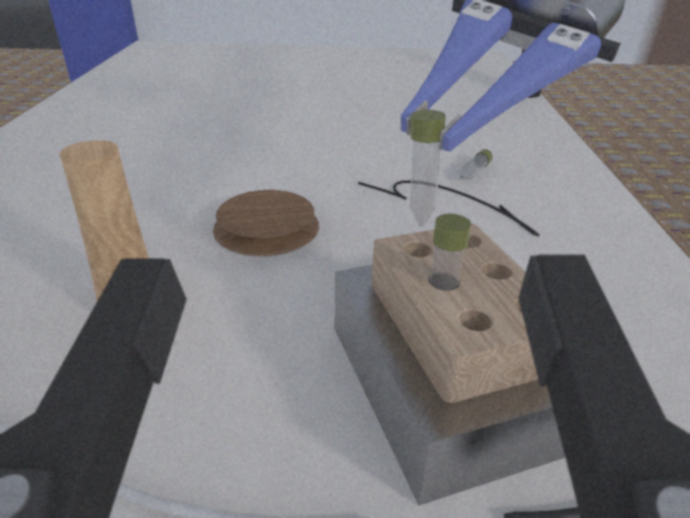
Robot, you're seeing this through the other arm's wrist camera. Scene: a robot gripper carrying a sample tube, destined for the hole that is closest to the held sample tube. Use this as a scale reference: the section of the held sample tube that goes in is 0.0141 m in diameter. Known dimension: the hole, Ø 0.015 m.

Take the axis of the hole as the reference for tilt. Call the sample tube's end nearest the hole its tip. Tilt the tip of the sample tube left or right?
Left
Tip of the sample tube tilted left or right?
Right
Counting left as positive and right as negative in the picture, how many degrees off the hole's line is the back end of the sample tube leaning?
3°
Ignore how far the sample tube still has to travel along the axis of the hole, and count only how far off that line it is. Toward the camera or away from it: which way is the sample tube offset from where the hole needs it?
Away
